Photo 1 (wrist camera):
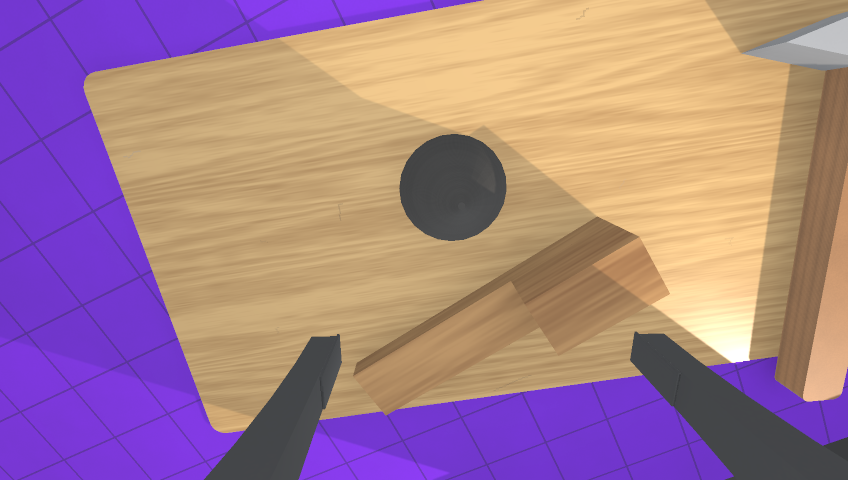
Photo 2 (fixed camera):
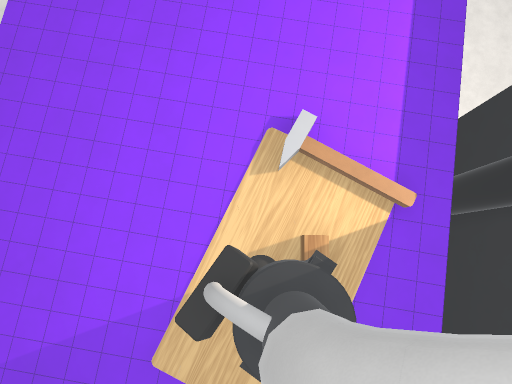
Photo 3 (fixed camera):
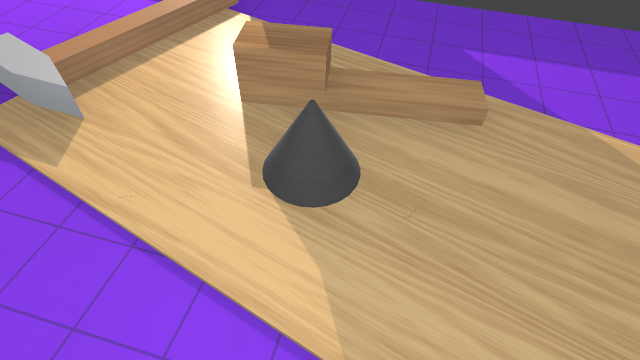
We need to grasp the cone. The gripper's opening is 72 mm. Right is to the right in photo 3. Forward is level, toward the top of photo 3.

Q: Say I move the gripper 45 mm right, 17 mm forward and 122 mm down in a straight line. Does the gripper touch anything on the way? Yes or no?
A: Yes
